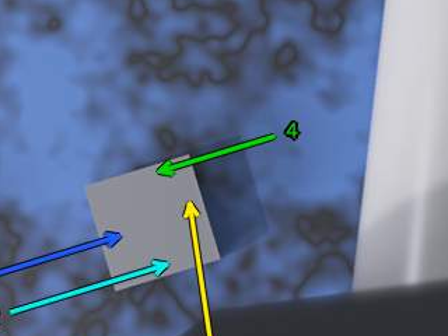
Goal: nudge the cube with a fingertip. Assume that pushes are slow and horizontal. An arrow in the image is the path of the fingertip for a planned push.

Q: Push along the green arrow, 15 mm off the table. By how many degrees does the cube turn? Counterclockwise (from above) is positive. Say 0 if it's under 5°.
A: 33
